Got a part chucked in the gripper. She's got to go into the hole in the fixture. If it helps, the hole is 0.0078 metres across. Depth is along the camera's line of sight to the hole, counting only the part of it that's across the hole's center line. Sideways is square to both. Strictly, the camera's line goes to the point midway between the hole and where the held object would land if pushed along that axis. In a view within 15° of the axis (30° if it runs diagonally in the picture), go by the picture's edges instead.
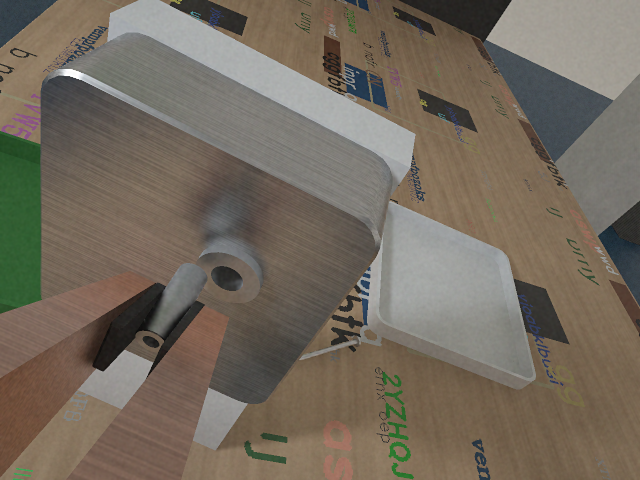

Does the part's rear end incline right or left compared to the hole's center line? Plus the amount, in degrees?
0°
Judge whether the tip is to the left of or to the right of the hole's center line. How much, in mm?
7 mm left
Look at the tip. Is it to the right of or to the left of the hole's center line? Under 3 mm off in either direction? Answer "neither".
left
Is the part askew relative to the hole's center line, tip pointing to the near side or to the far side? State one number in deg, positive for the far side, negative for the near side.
0
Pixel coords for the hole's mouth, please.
[227, 278]
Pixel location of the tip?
[193, 274]
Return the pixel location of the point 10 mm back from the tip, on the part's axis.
[172, 307]
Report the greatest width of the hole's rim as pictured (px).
34
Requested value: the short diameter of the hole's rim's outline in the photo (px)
22
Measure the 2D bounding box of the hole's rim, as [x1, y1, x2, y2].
[211, 266, 243, 291]
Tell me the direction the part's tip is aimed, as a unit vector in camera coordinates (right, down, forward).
[0.23, -0.62, 0.75]
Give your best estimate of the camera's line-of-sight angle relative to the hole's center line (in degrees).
50
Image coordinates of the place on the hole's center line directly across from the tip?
[221, 289]
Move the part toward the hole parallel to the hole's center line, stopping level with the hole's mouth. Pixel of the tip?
[199, 264]
